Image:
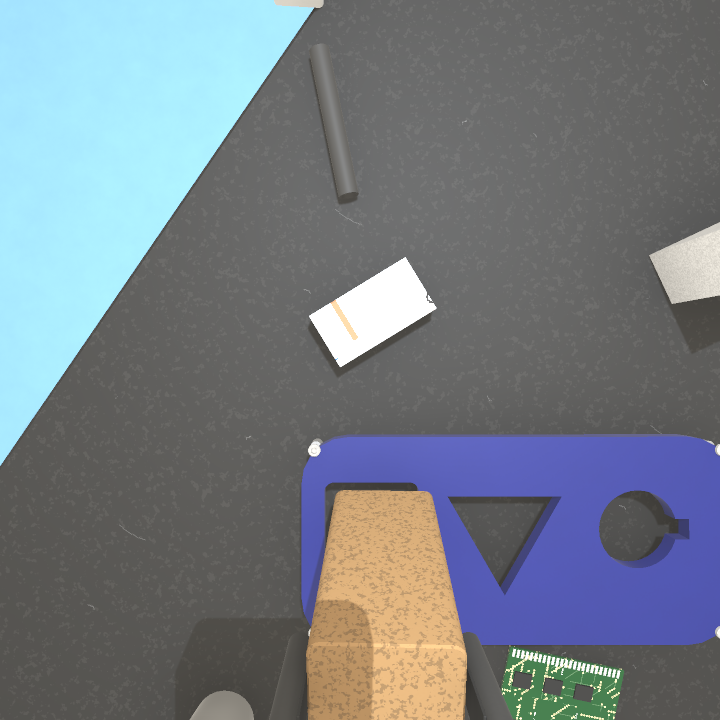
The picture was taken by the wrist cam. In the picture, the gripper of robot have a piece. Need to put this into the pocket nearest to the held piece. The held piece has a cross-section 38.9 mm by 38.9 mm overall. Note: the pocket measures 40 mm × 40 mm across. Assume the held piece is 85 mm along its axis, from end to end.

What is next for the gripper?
Tilt the piece's rear end 3° to the right and 11° nearer to the camera, pivoting on its tip. Shift the piece 5 mm to the left and 1 mm further from the camera. Then guide it straight in.
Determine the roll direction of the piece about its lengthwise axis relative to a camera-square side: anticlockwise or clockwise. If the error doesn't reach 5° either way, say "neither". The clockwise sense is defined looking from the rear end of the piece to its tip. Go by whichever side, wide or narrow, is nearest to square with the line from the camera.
neither
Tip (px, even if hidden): (383, 534)
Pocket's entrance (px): (371, 529)
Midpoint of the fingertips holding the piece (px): (383, 647)
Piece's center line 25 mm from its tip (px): (384, 571)
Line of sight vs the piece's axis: 30°
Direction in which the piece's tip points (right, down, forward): [0.04, -0.20, 0.98]
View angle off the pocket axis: 18°
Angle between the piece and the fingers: 11°
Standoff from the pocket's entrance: 10 mm
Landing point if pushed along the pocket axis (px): (382, 527)
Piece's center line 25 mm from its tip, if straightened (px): (386, 557)
